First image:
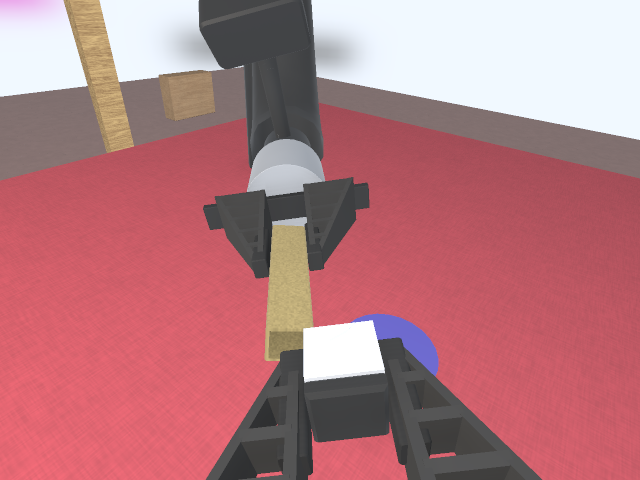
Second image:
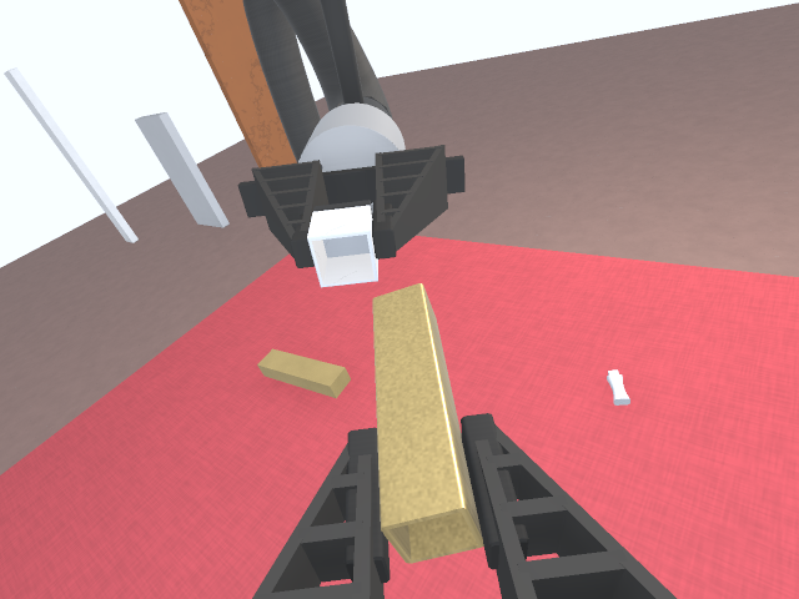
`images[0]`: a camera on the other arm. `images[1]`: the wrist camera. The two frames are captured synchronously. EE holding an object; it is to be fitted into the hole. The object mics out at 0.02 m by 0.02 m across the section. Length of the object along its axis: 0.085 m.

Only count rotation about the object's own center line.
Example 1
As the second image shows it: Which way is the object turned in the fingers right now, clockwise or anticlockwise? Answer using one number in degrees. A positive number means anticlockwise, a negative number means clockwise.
13
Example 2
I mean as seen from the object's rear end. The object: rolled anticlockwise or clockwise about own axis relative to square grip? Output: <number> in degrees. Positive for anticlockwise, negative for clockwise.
13
